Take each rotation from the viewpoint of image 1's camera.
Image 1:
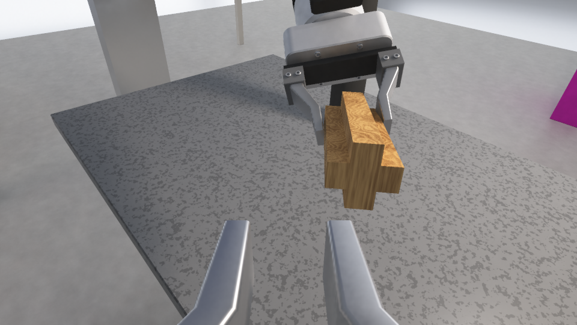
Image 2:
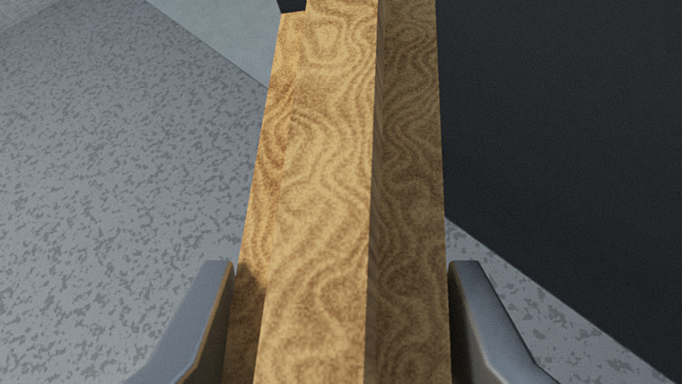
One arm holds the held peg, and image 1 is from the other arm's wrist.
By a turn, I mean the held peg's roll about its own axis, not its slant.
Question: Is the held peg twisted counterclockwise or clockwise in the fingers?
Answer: clockwise
